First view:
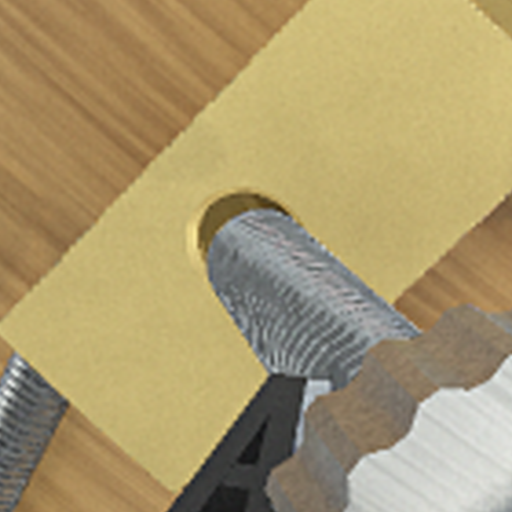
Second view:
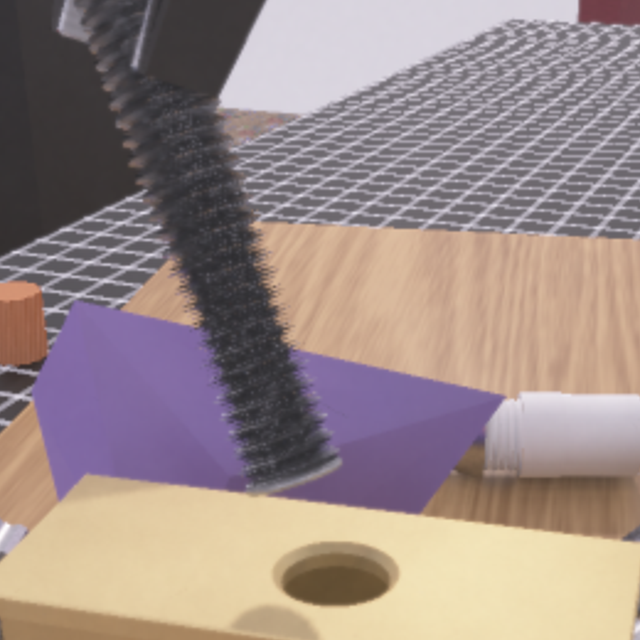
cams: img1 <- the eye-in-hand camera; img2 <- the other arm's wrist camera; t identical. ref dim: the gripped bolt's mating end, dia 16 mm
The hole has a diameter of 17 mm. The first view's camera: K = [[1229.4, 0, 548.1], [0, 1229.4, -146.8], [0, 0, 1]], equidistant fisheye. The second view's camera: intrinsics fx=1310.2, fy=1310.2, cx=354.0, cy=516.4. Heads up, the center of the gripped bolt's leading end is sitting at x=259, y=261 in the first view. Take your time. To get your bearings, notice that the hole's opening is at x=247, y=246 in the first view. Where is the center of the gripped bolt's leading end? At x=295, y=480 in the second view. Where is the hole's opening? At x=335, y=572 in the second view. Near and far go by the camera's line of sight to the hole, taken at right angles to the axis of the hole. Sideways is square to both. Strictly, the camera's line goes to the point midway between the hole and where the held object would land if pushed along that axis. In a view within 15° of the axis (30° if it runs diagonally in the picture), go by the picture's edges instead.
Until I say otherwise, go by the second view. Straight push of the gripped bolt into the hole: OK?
Not yet. Swing the gripped bolt's tail end 18 degrees right and 20 degrees toward the camera, pivoting on its tip. Move the gripped bolt 5.9 mm right and 3.1 mm toward the camera. Then push it straight in.
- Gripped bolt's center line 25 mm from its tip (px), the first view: x=303, y=313
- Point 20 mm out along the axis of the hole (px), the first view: x=214, y=299
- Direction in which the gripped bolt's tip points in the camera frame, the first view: [-0.43, 0.06, 0.90]
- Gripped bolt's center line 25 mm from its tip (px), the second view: x=240, y=322
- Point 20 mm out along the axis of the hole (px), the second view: x=334, y=456
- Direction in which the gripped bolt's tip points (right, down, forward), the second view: [0.32, 0.94, 0.15]
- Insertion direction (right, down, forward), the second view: [0.00, 0.88, 0.48]
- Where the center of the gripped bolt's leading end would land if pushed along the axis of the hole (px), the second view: x=297, y=563
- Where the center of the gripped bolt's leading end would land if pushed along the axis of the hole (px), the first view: x=280, y=225
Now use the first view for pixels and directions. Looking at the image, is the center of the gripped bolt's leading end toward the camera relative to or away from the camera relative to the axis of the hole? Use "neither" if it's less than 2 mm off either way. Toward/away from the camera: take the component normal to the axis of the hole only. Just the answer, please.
Toward
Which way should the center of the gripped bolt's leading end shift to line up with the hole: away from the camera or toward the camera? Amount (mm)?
6.1 mm away
